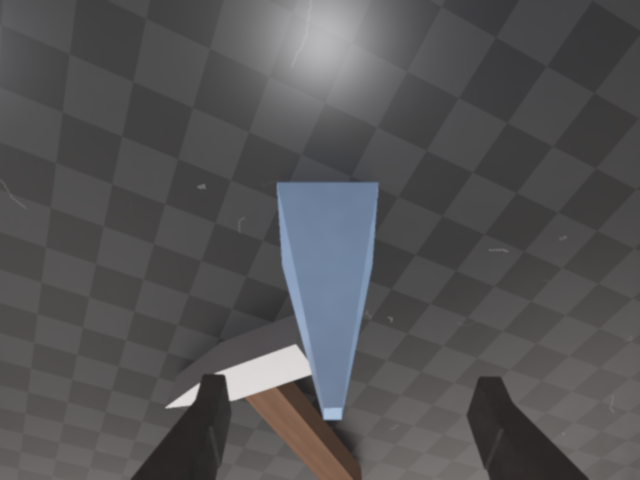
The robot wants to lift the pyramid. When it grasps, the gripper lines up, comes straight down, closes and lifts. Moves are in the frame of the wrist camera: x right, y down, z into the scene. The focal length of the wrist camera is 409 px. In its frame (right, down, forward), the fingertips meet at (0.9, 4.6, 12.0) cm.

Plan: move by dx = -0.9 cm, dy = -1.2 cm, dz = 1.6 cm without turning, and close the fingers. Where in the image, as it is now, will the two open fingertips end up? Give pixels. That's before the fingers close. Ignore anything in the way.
(213, 338) and (426, 340)

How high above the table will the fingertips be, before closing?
8.6 cm

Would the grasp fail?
No.

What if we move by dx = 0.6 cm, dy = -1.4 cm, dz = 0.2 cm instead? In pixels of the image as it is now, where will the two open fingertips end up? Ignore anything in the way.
(249, 344) and (487, 347)

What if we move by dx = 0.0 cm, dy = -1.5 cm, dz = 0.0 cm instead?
(229, 344) and (471, 346)

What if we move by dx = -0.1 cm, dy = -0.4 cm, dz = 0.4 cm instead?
(227, 376) and (461, 379)

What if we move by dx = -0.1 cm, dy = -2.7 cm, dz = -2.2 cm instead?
(206, 316) and (503, 319)
